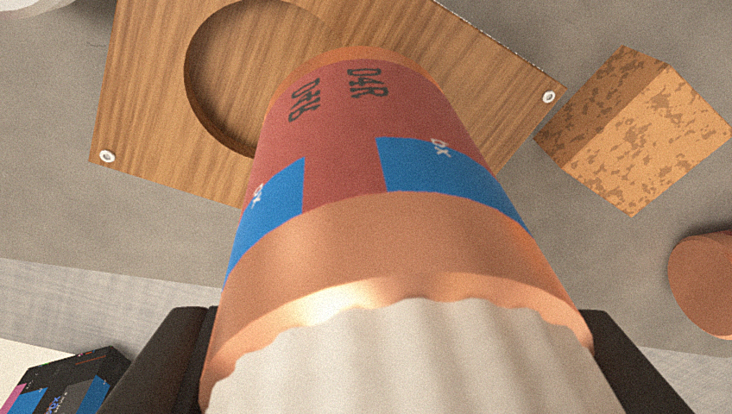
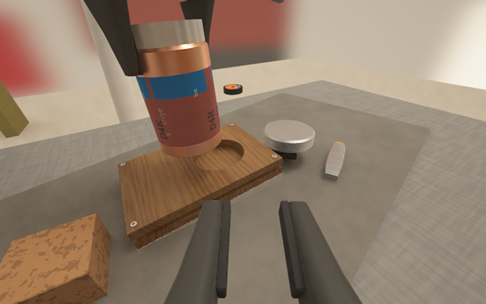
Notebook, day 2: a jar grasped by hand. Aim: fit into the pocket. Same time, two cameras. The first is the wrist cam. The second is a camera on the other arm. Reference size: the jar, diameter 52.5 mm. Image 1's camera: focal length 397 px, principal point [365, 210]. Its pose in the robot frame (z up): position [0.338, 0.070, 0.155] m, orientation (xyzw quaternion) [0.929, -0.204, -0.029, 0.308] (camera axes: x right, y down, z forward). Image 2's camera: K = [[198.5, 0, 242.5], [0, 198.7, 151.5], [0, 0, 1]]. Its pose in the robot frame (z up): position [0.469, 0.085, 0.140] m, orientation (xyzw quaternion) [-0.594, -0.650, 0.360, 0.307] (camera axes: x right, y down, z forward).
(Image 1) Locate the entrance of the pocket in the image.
[272, 90]
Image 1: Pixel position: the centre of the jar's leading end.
[358, 139]
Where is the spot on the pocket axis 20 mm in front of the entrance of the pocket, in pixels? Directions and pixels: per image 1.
[269, 116]
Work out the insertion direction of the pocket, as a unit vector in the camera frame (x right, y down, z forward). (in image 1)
[-0.14, -0.61, 0.78]
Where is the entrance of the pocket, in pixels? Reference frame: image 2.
[218, 153]
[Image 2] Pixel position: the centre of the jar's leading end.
[192, 142]
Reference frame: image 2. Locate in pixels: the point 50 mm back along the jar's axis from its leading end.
[178, 84]
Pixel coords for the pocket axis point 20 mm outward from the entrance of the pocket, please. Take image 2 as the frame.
[215, 136]
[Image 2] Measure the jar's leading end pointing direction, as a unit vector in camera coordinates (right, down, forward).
[0.08, 0.84, 0.54]
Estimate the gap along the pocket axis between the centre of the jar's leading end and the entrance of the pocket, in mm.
27 mm
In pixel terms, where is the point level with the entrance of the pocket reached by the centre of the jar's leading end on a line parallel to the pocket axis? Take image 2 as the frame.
[199, 166]
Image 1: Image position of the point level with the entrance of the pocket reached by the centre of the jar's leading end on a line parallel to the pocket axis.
[348, 101]
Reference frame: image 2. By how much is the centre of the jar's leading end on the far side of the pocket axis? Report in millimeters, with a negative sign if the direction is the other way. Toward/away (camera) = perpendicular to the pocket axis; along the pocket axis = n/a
-14
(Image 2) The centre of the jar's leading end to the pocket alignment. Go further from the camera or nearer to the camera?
Further
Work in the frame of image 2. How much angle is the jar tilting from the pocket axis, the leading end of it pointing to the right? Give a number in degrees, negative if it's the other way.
-1
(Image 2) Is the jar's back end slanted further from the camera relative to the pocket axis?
Yes
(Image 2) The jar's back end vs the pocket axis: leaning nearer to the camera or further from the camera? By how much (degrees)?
Further, 3°
